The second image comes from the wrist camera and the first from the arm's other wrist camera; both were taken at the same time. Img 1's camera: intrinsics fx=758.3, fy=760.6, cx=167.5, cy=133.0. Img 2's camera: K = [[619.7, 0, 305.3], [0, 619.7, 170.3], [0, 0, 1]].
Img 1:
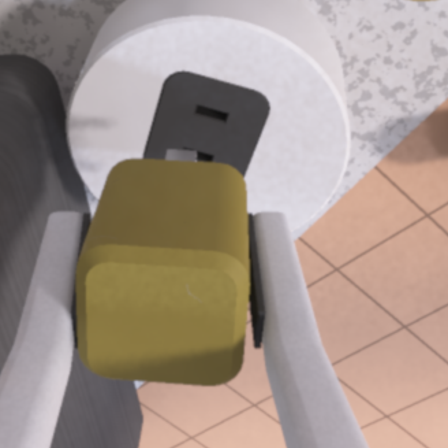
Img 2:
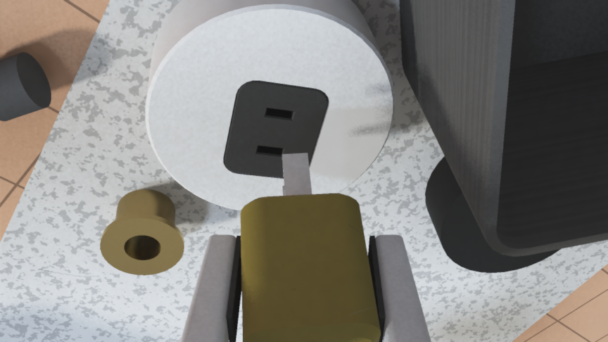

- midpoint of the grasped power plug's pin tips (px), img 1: (181, 178)
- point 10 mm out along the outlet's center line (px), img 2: (278, 155)
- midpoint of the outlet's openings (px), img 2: (275, 133)
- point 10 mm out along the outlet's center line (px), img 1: (199, 160)
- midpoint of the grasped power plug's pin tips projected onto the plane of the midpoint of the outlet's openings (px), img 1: (189, 134)
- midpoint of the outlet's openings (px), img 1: (203, 135)
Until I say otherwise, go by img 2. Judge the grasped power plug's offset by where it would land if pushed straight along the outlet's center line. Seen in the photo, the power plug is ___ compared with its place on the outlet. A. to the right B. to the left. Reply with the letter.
A
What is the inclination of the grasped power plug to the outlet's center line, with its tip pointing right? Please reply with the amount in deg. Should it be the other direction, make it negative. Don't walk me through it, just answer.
4
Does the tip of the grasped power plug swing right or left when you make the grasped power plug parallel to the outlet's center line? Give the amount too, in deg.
4 degrees left
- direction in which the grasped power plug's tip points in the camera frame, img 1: [0.08, -0.40, 0.91]
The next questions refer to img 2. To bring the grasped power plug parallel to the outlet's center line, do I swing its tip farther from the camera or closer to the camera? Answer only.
farther
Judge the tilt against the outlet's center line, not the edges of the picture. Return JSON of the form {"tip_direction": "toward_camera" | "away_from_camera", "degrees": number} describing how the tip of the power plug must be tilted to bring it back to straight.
{"tip_direction": "away_from_camera", "degrees": 11}
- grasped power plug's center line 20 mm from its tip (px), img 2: (300, 236)
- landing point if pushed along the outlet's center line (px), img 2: (287, 132)
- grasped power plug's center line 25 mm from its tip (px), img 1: (172, 239)
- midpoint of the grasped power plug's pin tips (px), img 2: (294, 170)
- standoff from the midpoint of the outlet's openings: 16.9 mm
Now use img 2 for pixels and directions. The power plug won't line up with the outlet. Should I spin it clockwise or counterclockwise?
Spin it 14° clockwise.
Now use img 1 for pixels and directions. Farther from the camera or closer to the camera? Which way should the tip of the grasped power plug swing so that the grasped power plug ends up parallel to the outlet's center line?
closer
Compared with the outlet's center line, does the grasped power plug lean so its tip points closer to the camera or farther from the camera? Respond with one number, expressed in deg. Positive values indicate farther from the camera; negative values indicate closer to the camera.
11
